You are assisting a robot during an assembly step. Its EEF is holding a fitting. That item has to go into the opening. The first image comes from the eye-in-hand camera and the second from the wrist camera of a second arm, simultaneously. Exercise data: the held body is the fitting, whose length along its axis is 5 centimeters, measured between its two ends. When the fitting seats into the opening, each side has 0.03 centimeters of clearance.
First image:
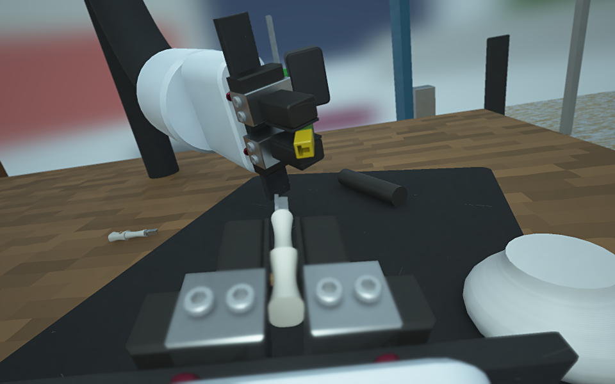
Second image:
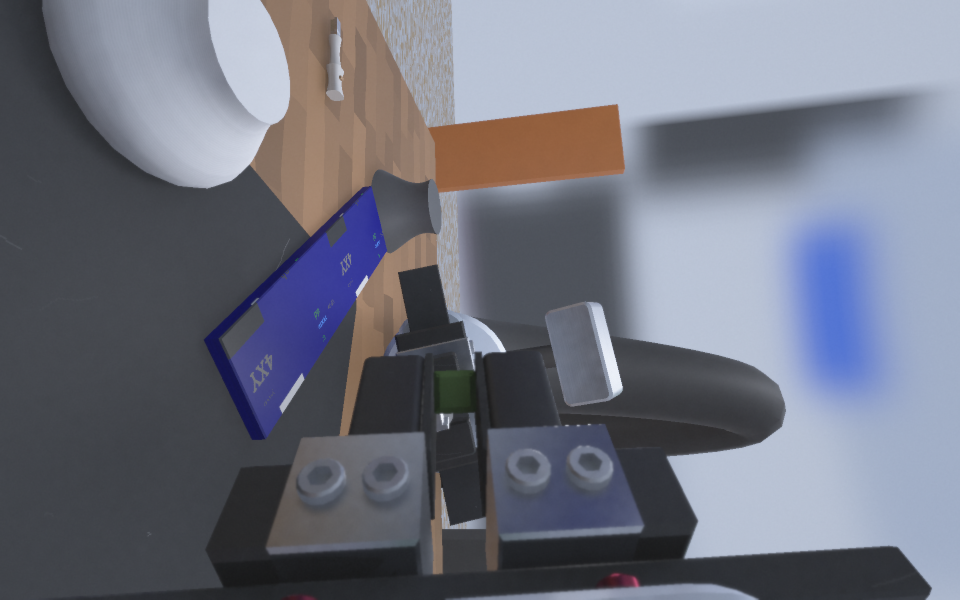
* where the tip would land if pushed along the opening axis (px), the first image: (287, 162)
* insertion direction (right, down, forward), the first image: [0.03, -0.55, 0.83]

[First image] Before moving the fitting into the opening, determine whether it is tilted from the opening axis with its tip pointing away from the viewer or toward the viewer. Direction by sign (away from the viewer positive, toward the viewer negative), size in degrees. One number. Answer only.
+2.1
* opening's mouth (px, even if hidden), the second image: (454, 392)
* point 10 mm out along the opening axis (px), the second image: (454, 392)
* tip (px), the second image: (439, 422)

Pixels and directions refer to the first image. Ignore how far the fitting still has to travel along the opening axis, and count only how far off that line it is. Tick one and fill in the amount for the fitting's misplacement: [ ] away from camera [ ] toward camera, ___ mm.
Away from camera, 7 mm

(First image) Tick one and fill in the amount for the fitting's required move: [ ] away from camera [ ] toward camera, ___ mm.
Toward camera, 7 mm

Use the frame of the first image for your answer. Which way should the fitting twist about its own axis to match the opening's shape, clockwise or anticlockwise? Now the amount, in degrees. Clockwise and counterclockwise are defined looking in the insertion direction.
anticlockwise, 10.3 degrees

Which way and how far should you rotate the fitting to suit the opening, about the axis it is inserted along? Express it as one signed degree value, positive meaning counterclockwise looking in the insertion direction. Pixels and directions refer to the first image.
+10.3°

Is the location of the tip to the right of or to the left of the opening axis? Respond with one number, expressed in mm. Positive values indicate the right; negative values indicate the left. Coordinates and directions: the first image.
-7

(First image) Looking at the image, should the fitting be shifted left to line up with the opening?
No
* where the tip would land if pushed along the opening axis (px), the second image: (435, 430)

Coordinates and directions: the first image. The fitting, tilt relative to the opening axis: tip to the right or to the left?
left

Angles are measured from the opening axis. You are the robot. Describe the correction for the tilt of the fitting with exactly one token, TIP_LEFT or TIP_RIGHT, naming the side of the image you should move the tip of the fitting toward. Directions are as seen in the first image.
TIP_RIGHT
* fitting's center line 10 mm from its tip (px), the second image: (439, 416)
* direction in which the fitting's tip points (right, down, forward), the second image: [0.06, -0.07, -1.00]
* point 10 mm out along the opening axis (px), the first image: (302, 161)
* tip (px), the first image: (281, 198)
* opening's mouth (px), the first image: (303, 150)

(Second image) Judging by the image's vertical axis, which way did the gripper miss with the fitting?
Down

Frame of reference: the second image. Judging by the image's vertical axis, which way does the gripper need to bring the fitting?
Up

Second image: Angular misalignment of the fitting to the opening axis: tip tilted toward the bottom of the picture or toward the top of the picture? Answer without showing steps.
down

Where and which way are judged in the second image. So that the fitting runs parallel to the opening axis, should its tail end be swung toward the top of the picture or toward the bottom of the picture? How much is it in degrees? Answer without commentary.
down, 7.4 degrees

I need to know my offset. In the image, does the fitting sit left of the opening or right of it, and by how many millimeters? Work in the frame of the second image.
Left of it, 5 mm

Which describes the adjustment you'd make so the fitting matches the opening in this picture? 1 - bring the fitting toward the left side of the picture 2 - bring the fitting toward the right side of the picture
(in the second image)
2
